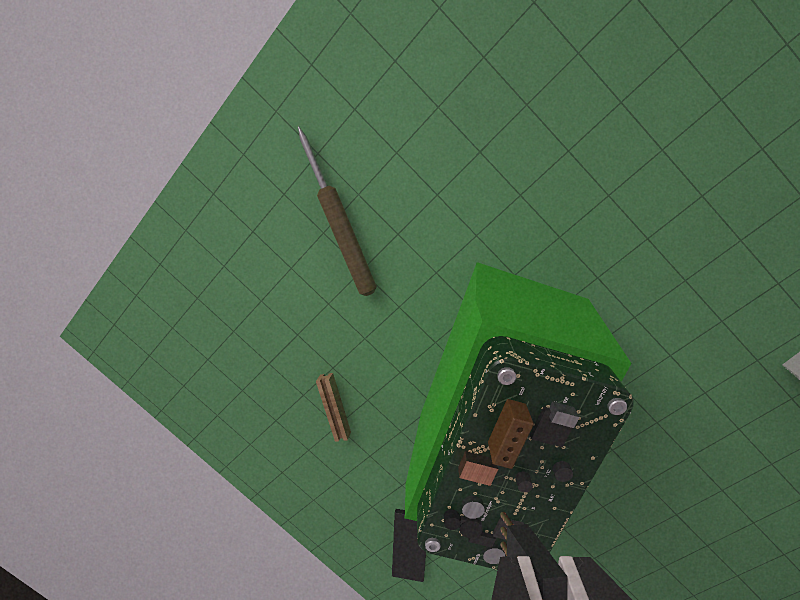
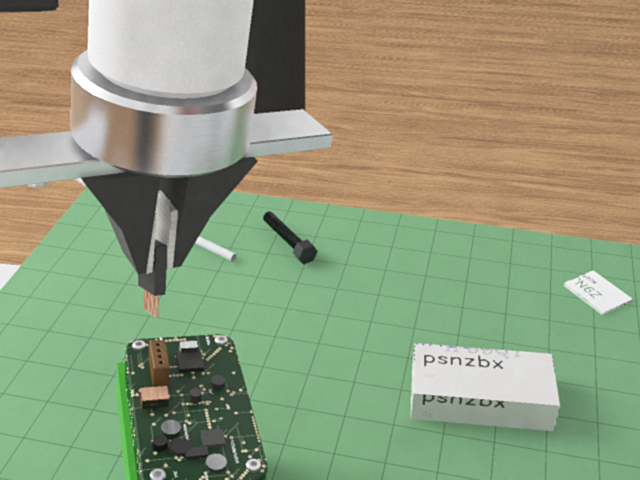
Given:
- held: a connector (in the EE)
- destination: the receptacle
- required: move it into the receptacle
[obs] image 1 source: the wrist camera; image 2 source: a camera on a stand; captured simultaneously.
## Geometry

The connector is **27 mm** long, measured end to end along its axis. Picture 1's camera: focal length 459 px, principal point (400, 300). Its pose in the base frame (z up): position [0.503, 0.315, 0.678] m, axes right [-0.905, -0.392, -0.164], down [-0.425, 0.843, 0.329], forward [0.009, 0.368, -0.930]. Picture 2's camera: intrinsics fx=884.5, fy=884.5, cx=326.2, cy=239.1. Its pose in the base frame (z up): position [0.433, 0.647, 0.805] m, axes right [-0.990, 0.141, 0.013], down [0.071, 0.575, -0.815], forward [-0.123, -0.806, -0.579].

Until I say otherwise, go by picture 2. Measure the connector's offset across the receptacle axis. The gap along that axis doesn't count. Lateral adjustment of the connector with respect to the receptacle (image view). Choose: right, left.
Right

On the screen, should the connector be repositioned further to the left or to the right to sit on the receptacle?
It should be repositioned further to the right.

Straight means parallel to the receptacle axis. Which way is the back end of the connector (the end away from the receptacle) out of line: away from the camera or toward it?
Away from the camera

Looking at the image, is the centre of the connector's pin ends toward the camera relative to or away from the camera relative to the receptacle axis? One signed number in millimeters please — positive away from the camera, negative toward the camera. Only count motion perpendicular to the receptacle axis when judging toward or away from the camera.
-8

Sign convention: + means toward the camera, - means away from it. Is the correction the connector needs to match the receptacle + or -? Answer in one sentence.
The correction is -.

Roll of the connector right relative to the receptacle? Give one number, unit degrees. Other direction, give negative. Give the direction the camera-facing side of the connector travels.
16

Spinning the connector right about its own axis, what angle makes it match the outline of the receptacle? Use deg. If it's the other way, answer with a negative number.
-16
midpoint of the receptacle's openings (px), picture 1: (513, 445)
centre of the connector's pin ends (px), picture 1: (503, 537)
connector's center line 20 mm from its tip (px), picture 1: (539, 594)
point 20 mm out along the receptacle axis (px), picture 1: (529, 500)
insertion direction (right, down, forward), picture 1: [0.03, -0.37, 0.93]
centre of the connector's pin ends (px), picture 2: (150, 313)
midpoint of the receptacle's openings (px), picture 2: (159, 353)
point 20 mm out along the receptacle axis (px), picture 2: (161, 313)
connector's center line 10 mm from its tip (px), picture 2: (151, 286)
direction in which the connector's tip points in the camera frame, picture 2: [-0.08, 0.98, 0.20]
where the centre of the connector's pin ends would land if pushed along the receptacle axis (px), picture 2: (148, 365)
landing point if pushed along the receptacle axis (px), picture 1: (487, 459)

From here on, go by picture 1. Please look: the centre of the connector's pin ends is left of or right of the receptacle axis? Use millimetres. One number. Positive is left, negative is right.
8

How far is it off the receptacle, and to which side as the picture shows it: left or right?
8 mm to the left

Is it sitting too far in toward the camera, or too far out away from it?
Too far out away from it

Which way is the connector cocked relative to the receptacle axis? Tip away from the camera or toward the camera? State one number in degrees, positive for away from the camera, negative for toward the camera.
18

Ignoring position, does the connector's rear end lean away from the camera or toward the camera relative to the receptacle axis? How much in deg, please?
toward, 18°
